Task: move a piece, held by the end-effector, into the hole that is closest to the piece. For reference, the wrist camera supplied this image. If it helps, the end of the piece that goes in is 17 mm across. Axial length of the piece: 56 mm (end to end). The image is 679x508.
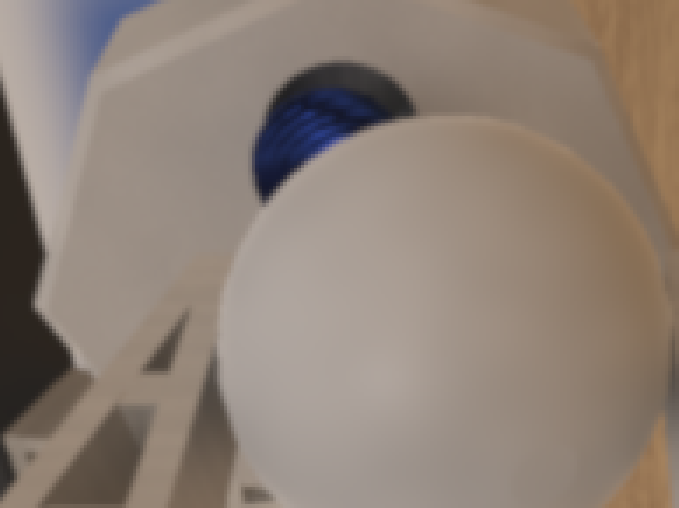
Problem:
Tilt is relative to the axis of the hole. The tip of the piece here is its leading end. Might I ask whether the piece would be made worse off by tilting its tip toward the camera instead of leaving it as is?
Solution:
No

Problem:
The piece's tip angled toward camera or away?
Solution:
away

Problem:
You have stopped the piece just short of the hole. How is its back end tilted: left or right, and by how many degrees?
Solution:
Right, 15.5°

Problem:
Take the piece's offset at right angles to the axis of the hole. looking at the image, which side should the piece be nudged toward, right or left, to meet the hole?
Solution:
right

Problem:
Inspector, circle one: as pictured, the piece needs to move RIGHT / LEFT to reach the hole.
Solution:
Right

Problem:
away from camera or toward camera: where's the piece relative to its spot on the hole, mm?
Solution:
away from camera, 0.9 mm

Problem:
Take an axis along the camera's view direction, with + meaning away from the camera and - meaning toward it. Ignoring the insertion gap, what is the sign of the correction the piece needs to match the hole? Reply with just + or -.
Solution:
-
